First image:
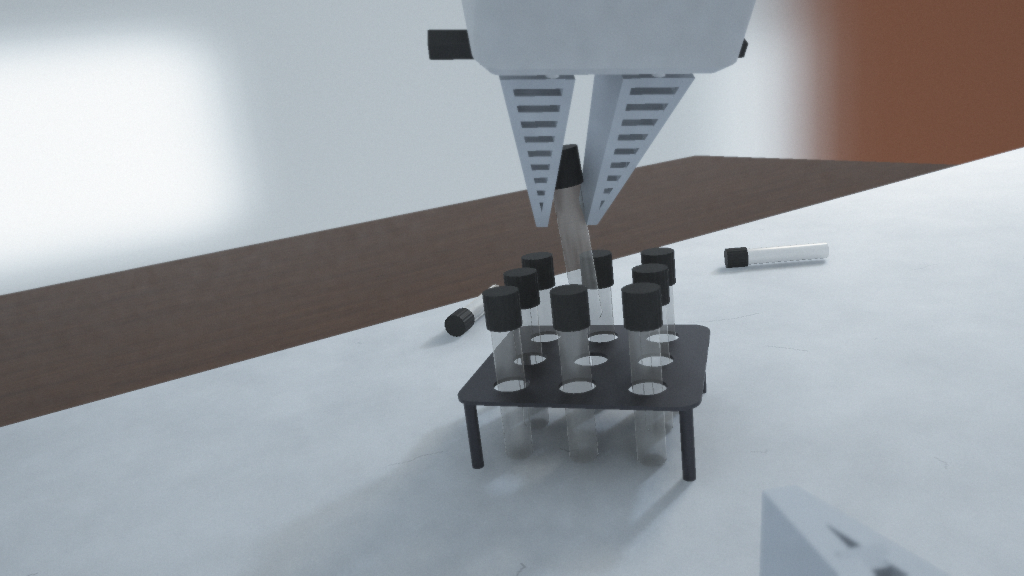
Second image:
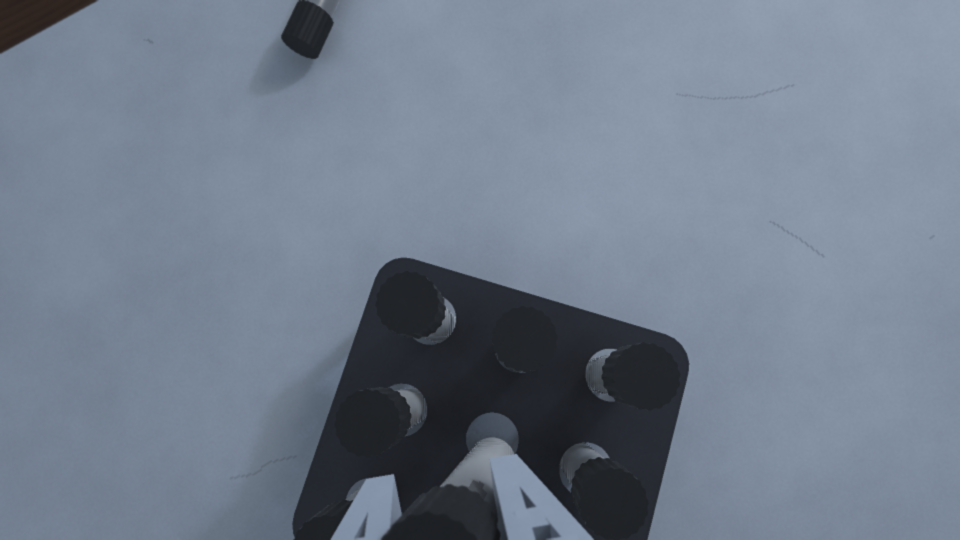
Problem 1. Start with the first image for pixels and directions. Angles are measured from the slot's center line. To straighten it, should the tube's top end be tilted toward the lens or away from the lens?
Away from the lens, 2 degrees.
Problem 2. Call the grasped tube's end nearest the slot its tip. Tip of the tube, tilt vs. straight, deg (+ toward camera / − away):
-2°
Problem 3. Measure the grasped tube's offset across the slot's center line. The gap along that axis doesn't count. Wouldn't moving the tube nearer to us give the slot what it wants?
No
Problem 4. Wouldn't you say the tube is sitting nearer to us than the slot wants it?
Yes
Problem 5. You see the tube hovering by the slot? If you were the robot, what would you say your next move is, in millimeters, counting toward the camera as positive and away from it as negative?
-2.7 mm
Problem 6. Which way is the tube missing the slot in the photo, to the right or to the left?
It's missing it to the right.
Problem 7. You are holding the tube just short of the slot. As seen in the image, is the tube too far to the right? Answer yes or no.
Yes
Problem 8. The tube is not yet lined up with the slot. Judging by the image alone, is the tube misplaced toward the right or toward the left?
Toward the right
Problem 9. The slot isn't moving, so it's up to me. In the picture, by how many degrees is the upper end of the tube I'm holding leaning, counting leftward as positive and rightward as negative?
5°
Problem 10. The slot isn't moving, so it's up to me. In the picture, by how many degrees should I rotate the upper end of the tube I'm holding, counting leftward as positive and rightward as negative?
-5°
